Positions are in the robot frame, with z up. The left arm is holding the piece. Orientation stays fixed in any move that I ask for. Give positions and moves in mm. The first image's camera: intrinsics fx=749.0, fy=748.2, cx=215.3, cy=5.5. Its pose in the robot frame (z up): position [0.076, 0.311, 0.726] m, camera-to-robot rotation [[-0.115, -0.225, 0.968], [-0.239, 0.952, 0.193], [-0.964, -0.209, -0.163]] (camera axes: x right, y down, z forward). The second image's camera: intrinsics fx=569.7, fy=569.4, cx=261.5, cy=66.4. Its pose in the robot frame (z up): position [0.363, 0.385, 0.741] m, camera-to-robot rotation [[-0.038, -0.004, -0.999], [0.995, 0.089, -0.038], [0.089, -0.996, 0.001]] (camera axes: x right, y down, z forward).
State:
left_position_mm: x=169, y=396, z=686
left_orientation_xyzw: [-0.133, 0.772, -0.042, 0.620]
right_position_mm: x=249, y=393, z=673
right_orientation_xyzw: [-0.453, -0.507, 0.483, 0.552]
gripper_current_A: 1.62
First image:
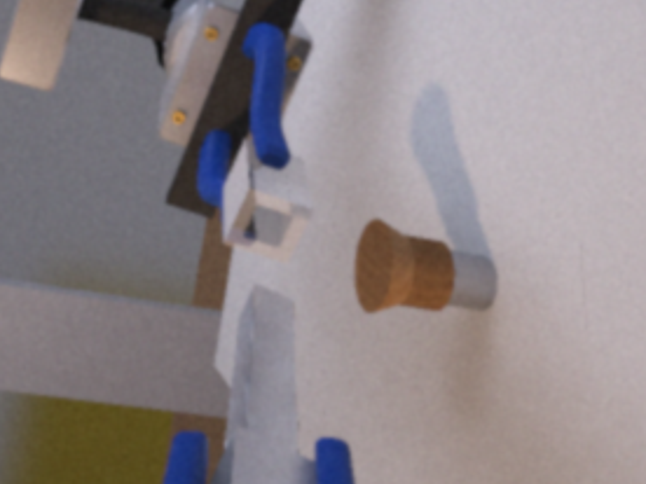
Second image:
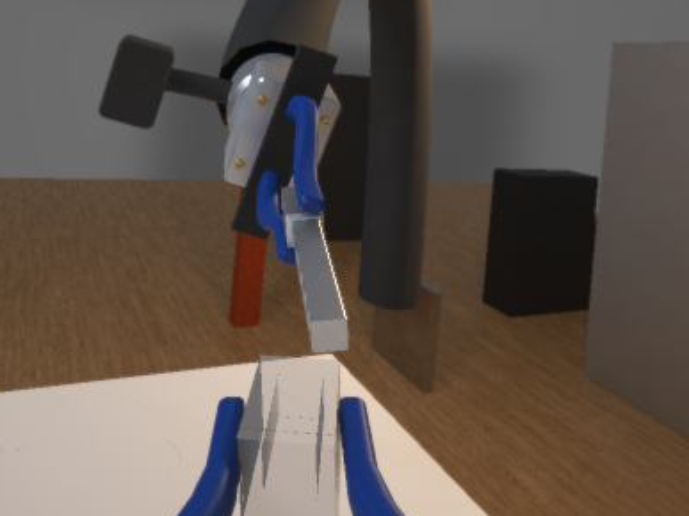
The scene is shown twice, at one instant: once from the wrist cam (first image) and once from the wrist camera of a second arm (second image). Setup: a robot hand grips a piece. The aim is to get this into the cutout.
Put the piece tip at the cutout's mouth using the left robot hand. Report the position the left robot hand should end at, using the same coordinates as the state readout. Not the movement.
x=192, y=388, z=683
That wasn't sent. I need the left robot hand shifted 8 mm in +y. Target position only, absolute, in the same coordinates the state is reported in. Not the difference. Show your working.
Now at x=169, y=396, z=686
Move by x=0, y=8, z=0
x: 169 + 0 = 169
y: 396 + 8 = 404
z: 686 + 0 = 686
Answer: x=169, y=404, z=686
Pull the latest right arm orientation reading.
[-0.453, -0.507, 0.483, 0.552]
